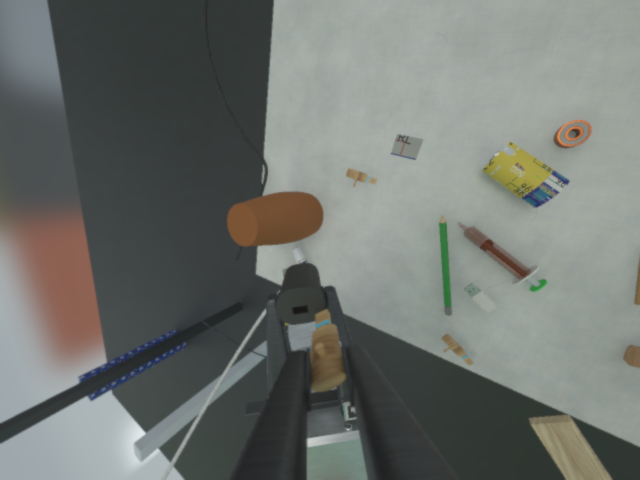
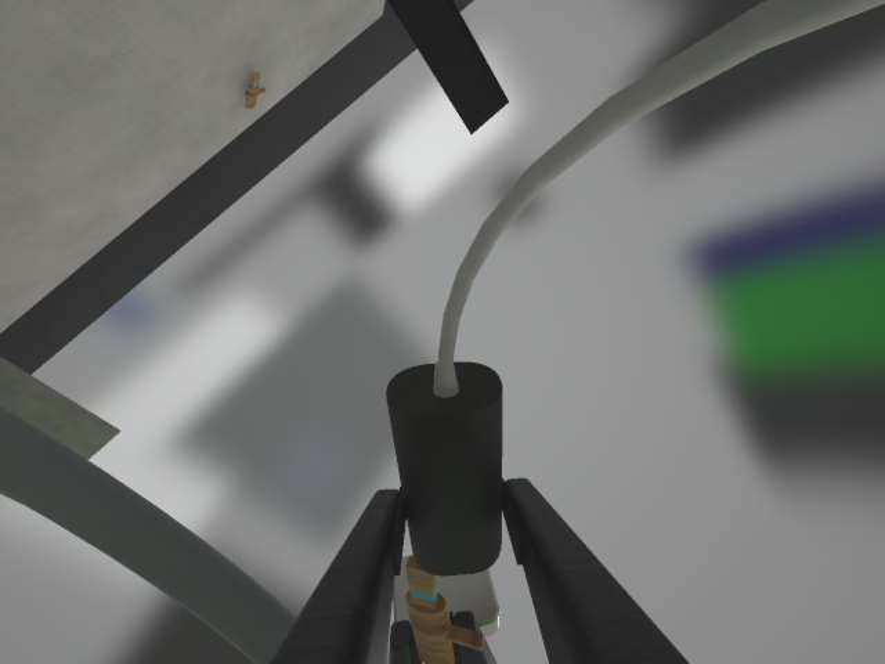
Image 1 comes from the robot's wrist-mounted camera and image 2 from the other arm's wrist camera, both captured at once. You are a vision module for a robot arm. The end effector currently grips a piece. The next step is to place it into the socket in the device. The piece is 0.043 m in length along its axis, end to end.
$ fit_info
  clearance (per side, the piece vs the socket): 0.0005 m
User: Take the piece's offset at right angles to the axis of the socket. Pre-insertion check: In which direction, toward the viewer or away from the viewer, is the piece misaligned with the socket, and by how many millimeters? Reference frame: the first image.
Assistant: Away from the viewer, 1.7 mm
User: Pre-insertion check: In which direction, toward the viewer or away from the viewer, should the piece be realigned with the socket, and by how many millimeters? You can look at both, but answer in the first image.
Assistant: Toward the viewer, 1.7 mm
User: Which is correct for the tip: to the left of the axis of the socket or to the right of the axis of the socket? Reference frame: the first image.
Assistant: right
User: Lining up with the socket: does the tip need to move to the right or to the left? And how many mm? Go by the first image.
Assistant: left, 10.9 mm
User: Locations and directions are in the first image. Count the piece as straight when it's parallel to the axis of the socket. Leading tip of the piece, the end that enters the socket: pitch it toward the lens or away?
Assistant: Away
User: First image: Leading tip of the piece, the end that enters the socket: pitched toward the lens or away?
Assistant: Toward the lens
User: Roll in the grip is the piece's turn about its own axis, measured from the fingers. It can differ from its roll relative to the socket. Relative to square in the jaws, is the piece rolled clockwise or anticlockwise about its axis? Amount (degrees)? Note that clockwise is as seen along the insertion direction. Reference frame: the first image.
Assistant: anticlockwise, 21°
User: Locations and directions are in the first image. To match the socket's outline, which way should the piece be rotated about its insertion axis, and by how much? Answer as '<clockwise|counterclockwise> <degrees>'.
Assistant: clockwise 19
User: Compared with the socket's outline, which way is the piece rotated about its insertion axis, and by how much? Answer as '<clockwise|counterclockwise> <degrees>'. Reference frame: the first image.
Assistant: counterclockwise 19
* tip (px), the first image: (322, 313)
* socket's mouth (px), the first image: (300, 310)
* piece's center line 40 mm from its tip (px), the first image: (327, 374)
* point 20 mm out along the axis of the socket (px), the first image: (299, 331)
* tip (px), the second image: (418, 563)
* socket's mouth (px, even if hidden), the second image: (458, 545)
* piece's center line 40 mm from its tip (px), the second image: (435, 650)
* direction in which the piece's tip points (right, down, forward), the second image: [-0.10, -0.92, -0.38]
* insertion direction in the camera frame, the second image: [-0.07, -0.90, -0.42]
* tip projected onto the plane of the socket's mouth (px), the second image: (417, 559)
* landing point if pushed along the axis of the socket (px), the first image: (322, 312)
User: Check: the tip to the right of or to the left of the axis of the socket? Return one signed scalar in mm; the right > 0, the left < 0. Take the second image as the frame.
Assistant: -10.9
